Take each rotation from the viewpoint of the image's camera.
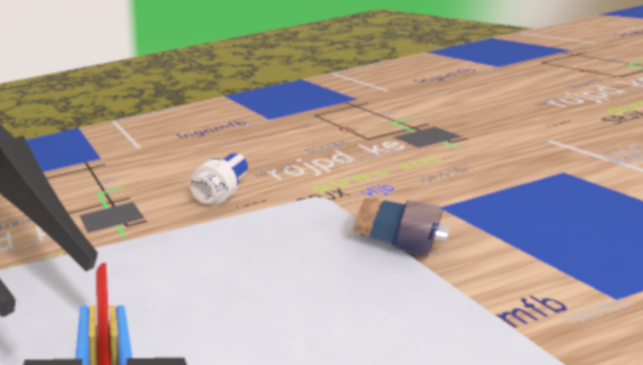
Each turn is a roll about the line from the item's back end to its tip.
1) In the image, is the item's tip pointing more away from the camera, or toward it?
Away
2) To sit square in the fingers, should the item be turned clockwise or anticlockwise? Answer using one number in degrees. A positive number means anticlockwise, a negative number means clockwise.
28
